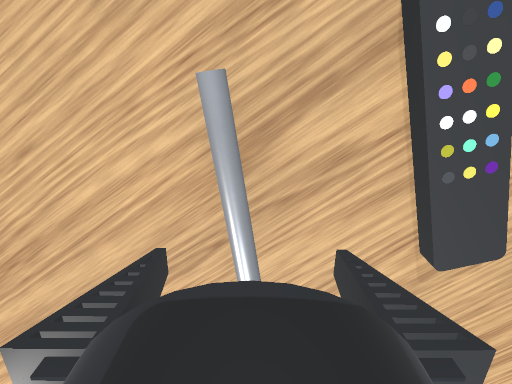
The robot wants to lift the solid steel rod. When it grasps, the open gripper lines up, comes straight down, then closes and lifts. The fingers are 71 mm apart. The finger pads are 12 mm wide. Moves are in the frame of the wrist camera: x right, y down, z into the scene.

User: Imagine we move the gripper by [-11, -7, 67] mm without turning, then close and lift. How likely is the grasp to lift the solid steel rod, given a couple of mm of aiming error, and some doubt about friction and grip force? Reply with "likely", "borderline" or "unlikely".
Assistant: likely

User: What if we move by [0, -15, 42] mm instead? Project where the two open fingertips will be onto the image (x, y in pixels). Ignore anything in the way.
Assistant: [189, 217] and [315, 218]

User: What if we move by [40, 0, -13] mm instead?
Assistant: [261, 268] and [447, 270]

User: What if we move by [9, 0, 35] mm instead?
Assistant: [203, 245] and [335, 246]

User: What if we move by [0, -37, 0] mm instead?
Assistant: [167, 174] and [334, 176]

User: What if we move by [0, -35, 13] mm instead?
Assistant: [175, 178] and [327, 180]

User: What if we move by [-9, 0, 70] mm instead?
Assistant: [184, 236] and [293, 237]

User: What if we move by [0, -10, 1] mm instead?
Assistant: [168, 237] and [334, 238]
